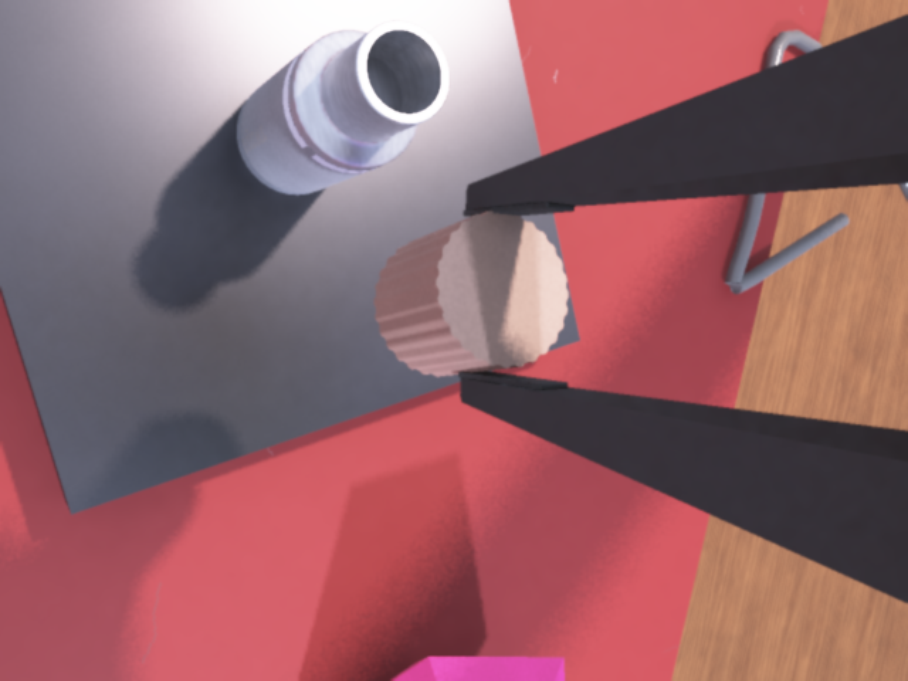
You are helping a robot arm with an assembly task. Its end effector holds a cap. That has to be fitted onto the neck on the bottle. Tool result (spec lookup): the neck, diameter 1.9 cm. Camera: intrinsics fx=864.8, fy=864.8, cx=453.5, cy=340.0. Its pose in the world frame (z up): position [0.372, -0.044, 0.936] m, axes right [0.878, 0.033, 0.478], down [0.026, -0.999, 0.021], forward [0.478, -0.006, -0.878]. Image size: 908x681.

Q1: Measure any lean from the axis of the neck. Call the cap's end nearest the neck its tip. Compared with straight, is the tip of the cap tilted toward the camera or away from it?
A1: The tip is tilted 4.3° toward the camera.

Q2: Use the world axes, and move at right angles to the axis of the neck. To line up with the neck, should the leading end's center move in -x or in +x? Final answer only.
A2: -x

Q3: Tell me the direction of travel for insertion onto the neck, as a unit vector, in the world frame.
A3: [0.00, 0.00, -1.00]

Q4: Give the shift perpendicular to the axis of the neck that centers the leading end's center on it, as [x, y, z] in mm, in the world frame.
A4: [-5.8, 43.0, 0.0]

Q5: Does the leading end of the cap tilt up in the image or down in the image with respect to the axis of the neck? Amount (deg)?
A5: down, 5.5°

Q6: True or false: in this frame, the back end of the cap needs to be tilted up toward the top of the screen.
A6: False

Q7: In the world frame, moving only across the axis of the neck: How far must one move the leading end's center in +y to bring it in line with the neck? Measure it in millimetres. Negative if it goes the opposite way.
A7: 43.0
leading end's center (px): (437, 306)
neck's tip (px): (404, 72)
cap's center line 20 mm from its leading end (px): (497, 290)
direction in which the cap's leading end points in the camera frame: [-0.51, 0.09, 0.86]
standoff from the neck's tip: 4.7 mm
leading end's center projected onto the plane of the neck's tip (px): (425, 307)
